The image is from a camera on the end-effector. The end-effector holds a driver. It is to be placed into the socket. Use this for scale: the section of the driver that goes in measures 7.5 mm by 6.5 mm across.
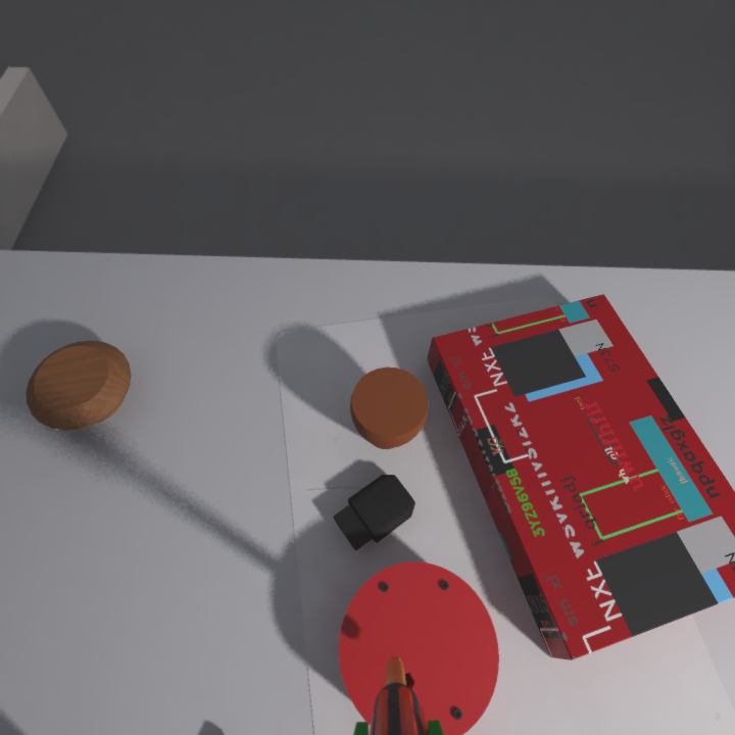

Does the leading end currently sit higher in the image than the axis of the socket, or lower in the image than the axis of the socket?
Higher

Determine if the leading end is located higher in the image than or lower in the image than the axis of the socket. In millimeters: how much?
8 mm higher

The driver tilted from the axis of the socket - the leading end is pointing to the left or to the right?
Right

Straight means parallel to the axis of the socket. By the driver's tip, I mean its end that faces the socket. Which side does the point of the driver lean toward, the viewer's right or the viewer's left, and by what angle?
The viewer's right, 3.5°

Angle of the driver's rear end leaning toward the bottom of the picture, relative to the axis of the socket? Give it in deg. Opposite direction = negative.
7.4

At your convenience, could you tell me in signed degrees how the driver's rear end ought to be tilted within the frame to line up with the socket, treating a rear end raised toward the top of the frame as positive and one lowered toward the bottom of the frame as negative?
+7.4°
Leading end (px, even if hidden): (395, 664)
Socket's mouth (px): (405, 682)
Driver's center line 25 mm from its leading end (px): (395, 678)
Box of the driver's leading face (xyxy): [388, 657, 401, 672]
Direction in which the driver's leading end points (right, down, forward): [0.04, 0.36, 0.93]

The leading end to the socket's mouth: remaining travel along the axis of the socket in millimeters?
Hard to tell when looking along the axis: probably 11 to 38 mm. A look from the side would help.
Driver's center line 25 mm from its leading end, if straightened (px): (399, 668)
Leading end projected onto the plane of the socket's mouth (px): (392, 662)
